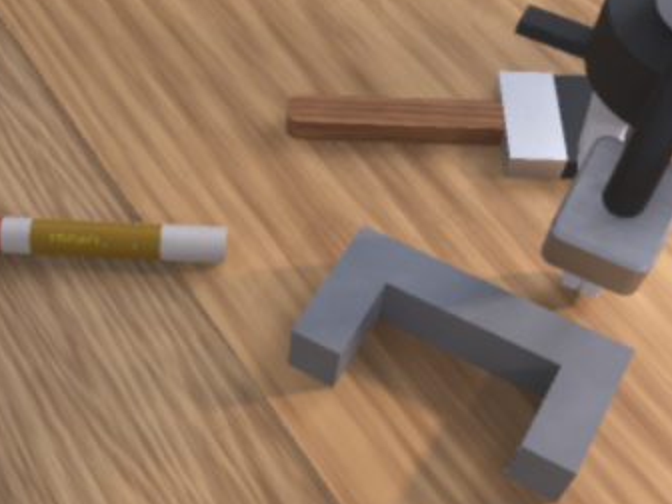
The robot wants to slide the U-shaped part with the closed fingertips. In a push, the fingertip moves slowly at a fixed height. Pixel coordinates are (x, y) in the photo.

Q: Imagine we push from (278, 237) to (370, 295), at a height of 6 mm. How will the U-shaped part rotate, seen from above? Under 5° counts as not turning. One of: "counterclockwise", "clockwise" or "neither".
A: neither
